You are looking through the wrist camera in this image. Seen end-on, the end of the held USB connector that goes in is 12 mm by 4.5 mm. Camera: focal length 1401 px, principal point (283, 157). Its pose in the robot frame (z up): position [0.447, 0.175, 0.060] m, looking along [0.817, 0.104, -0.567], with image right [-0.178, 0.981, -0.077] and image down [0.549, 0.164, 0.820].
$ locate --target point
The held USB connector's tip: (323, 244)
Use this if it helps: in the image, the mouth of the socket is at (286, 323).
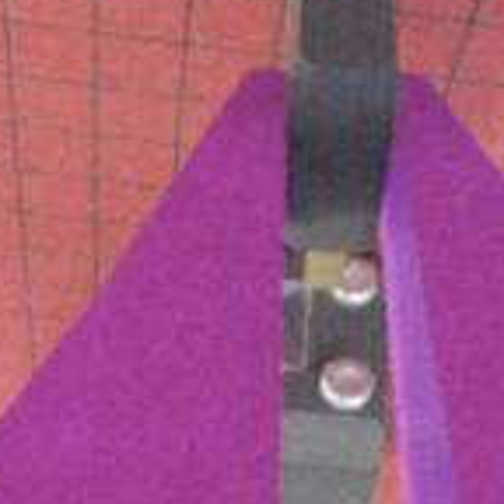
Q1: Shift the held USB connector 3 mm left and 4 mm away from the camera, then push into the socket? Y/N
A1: No. Twist the held USB connector 3.0° clockwise, as seen from its back end. Then make that move, and push it straight in.

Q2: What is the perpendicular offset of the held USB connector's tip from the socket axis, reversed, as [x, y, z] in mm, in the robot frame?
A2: [0.4, -3.2, -4.2]

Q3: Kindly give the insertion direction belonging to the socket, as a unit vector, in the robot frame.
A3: [0.99, 0.13, 0.00]

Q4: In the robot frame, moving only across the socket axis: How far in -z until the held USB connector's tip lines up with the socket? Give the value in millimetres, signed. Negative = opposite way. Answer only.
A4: 4

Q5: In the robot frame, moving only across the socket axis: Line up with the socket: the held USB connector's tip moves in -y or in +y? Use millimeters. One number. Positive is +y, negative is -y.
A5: -3

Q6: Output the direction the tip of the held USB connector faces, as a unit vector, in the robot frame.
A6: [0.99, 0.15, -0.02]

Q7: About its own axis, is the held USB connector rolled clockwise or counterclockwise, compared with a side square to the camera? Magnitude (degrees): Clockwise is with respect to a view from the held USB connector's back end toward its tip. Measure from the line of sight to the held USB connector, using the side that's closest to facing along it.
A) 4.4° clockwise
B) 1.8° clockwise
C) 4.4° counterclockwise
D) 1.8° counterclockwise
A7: C

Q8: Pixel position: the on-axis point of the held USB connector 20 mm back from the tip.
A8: (333, 148)

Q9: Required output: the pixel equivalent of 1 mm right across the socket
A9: 7.4

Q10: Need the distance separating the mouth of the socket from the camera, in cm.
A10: 19.0 cm

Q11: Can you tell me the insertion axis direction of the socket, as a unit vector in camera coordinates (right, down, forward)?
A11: [-0.05, 0.57, 0.82]

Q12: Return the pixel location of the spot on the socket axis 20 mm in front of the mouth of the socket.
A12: (294, 247)

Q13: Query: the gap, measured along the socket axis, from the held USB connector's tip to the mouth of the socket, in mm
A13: 28

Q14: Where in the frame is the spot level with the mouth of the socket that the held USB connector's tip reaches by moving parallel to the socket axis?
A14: (308, 354)

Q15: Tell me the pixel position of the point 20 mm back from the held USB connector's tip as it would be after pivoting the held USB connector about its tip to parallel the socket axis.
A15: (337, 146)

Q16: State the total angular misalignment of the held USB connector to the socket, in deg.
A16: 1.5
